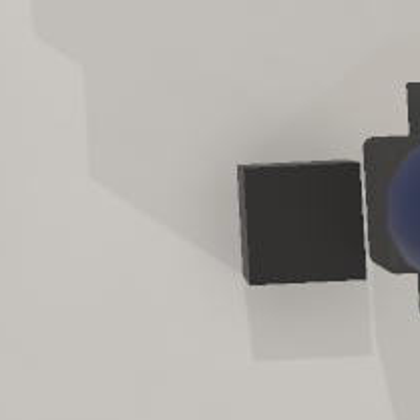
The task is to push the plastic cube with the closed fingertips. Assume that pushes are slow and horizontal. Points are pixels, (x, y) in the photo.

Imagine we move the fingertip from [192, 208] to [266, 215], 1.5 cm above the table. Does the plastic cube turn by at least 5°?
No.
